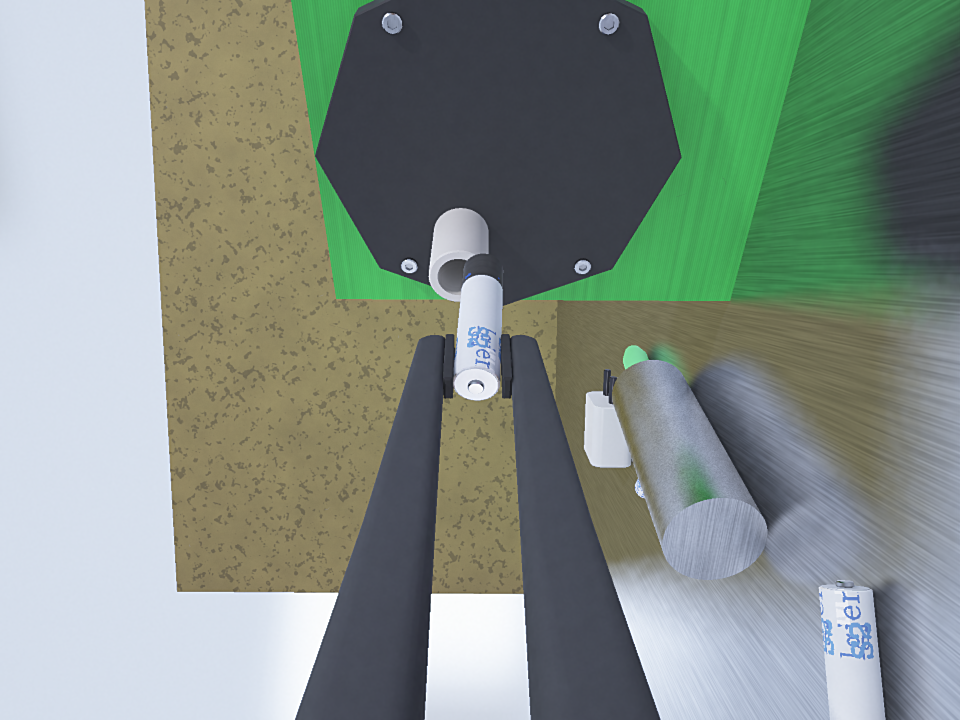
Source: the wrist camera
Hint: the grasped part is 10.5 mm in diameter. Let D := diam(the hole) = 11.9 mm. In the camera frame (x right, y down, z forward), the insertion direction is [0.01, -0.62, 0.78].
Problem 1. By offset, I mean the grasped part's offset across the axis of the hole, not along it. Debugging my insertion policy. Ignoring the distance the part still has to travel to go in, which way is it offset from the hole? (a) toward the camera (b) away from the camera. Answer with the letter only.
a
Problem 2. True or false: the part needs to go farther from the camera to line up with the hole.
True
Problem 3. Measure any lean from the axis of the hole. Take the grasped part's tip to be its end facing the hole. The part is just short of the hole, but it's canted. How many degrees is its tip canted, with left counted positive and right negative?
-2°
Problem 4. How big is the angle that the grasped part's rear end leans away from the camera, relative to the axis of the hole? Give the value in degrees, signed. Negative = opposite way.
4
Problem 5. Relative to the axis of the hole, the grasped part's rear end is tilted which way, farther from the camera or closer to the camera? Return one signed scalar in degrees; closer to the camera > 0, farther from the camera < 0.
-4
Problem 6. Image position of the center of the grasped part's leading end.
[483, 269]
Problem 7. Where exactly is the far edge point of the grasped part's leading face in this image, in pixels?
[482, 284]
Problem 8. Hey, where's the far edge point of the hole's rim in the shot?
[458, 295]
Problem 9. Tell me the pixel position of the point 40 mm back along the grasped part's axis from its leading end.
[476, 372]
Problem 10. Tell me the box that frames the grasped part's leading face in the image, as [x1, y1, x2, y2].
[464, 253, 502, 284]
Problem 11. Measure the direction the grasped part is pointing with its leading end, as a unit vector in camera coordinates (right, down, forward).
[0.04, -0.67, 0.74]
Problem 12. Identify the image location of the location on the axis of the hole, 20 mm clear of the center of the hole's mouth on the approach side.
[456, 318]
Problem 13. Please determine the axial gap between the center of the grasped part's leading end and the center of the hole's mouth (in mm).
7 mm
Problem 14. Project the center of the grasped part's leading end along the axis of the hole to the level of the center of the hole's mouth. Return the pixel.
[483, 256]
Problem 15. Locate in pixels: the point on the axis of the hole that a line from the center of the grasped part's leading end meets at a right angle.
[457, 291]
